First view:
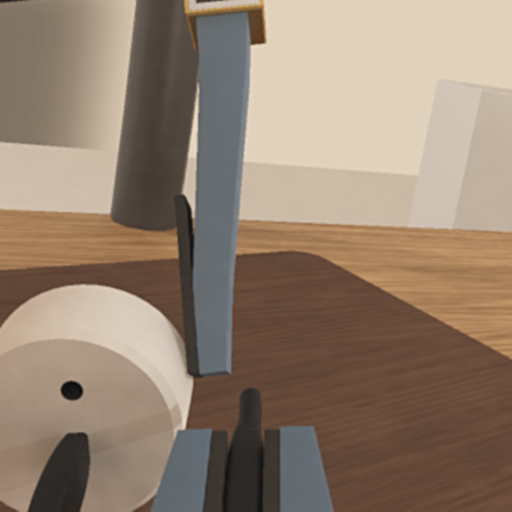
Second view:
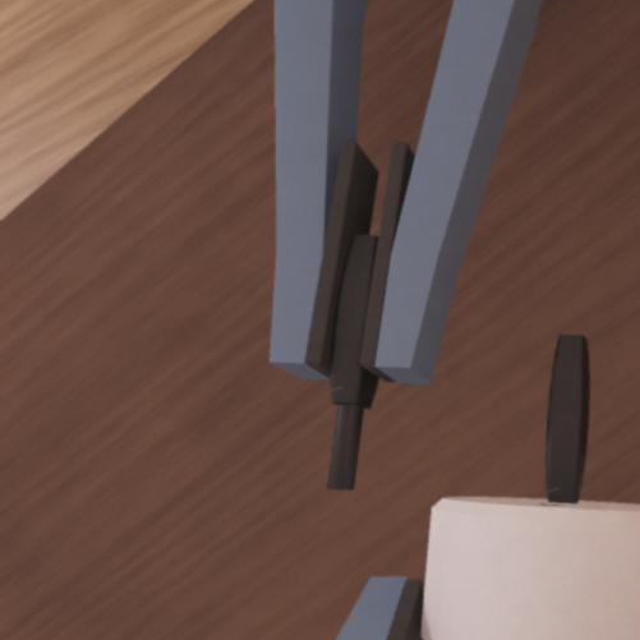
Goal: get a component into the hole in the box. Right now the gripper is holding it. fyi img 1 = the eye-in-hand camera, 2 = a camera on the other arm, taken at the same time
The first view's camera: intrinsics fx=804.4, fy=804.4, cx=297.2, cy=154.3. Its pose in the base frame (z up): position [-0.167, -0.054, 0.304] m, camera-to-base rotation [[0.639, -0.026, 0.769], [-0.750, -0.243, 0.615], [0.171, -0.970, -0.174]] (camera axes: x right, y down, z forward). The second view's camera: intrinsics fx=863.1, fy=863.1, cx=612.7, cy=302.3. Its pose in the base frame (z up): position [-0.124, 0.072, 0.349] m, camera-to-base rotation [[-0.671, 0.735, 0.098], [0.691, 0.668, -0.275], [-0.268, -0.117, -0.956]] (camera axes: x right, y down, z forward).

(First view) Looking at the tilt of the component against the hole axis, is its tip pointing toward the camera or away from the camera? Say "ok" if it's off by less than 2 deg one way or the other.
toward
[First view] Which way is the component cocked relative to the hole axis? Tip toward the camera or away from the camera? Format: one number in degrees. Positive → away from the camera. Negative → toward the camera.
-2
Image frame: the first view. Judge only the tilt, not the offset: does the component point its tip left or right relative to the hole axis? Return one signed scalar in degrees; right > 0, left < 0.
-1
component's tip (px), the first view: (251, 396)
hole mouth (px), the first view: (71, 390)
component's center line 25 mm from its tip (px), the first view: (245, 499)
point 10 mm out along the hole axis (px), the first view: (56, 424)
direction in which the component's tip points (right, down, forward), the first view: [-0.02, -0.31, 0.95]
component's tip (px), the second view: (340, 489)
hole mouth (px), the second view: (552, 505)
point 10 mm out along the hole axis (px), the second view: (556, 432)
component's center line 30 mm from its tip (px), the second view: (366, 288)
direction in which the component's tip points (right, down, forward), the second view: [-0.06, 0.97, -0.24]
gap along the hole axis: 0.5 mm
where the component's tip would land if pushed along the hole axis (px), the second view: (340, 492)
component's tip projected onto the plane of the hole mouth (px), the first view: (251, 395)
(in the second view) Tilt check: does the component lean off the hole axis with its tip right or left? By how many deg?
left, 1 deg
